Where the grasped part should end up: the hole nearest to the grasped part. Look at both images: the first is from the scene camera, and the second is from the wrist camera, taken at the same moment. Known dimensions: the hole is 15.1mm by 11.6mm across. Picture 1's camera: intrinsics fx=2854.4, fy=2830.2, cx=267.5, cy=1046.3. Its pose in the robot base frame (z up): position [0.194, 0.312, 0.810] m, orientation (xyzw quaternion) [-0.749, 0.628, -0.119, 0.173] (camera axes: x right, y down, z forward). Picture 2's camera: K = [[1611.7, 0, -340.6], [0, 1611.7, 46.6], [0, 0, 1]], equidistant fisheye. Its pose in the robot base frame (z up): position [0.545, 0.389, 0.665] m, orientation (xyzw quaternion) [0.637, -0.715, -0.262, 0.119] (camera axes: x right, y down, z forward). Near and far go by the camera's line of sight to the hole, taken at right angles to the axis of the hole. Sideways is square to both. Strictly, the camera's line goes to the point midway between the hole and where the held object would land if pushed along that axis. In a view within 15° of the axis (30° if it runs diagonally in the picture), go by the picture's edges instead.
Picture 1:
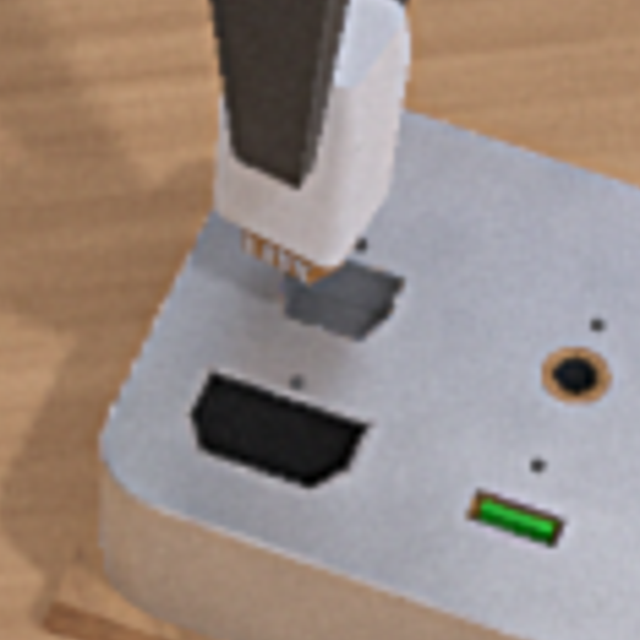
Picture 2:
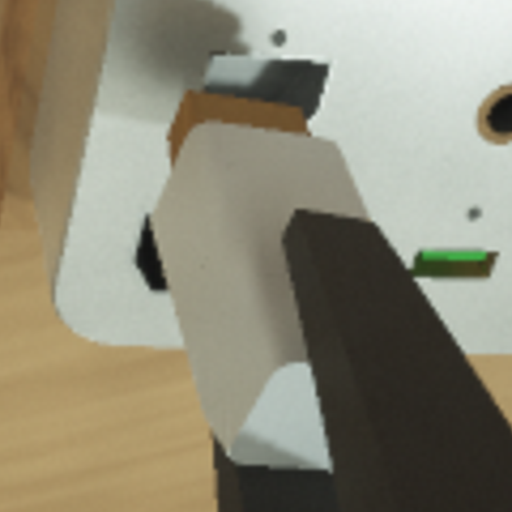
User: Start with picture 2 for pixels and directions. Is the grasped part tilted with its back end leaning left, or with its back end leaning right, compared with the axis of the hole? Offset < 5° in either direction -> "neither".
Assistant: neither
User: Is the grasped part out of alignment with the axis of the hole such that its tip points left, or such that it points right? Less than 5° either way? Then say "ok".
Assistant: ok
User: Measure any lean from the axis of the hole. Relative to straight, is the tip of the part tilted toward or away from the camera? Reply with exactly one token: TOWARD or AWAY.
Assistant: TOWARD
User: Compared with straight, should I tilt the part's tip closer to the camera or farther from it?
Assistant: Farther from the camera.
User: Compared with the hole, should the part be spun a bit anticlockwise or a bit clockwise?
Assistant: anticlockwise
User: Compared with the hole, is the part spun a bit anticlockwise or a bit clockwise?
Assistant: clockwise
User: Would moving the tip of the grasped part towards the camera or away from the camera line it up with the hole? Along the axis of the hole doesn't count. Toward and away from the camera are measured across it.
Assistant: away
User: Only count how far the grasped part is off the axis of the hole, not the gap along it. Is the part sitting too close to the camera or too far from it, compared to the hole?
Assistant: Too close
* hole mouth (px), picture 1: (337, 294)
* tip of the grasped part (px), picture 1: (296, 237)
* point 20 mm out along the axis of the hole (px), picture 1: (347, 196)
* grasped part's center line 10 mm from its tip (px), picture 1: (301, 191)
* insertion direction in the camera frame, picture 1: [-0.04, 0.38, 0.92]
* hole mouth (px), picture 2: (262, 99)
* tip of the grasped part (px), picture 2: (226, 135)
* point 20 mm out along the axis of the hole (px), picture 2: (303, 202)
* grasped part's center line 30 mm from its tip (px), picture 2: (293, 321)
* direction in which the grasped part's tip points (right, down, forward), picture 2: [0.04, -0.58, 0.81]
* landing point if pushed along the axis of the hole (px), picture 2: (211, 94)
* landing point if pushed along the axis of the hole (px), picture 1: (292, 277)
